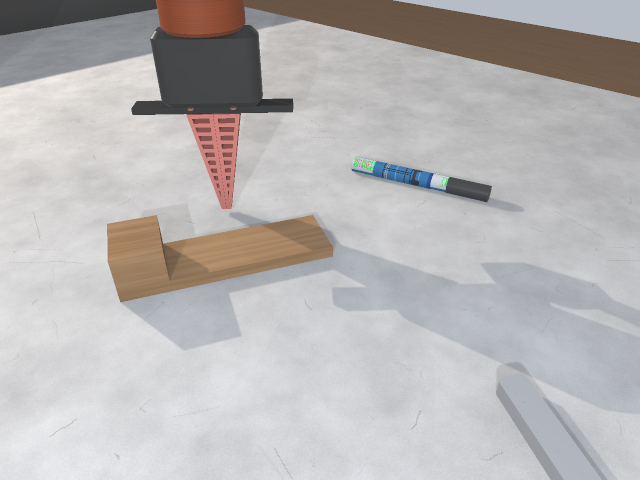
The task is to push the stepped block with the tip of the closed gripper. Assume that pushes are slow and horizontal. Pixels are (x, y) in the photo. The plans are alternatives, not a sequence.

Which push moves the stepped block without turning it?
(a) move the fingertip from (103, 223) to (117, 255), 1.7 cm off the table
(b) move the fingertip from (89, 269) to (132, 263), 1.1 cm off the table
(b)

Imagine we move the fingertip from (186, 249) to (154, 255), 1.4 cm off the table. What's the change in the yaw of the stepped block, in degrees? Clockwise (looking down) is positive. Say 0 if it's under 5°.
0

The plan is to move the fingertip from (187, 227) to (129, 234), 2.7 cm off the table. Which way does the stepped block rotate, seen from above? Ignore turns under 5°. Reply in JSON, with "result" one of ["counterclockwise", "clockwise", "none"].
{"result": "counterclockwise"}

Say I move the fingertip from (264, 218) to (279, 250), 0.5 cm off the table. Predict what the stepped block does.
It slides, and turns clockwise by about 20° (seen from above).

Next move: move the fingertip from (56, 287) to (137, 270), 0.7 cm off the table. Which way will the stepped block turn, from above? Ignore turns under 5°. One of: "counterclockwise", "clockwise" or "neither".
neither
